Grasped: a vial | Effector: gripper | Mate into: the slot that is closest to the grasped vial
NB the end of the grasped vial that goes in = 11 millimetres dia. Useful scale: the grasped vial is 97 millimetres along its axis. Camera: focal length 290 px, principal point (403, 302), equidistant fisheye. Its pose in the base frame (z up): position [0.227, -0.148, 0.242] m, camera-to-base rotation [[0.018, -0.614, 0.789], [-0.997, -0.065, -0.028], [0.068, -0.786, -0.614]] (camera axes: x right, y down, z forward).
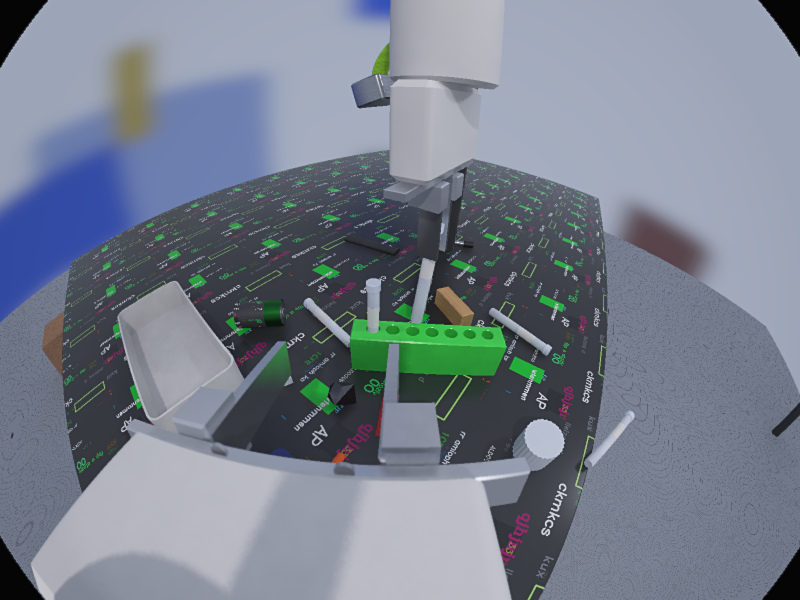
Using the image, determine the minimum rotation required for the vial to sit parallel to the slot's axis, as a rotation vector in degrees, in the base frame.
[-5, -6, 0]

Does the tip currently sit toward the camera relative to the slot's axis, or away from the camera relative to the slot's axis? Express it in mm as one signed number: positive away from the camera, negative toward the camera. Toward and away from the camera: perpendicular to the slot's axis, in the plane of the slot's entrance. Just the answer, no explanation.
+1

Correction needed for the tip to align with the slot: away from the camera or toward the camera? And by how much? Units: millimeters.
Toward, 1 mm

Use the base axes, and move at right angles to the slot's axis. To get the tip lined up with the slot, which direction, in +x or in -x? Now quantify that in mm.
-x, 1 mm

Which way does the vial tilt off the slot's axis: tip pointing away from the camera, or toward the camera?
Toward

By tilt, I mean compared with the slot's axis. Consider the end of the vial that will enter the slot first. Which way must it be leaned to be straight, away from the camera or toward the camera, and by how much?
Away from the camera, 6°

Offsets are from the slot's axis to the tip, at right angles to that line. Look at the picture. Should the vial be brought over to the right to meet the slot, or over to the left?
left

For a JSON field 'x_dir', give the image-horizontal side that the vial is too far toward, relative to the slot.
right

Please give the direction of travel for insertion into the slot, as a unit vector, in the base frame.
[0.00, 0.00, -1.00]

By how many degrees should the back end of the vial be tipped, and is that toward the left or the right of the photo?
4°, toward the left.

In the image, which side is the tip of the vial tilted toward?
Left

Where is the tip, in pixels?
(416, 320)

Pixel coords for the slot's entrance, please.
(412, 330)

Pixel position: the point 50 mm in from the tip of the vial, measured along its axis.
(426, 274)

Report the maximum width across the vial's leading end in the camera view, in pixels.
10 px

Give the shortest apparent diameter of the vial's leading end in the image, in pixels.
6 px

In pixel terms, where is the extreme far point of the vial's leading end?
(416, 317)

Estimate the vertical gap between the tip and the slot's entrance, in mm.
12 mm

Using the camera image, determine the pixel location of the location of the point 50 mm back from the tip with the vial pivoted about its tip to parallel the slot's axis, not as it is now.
(421, 276)

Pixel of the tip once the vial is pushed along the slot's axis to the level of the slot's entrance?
(414, 330)
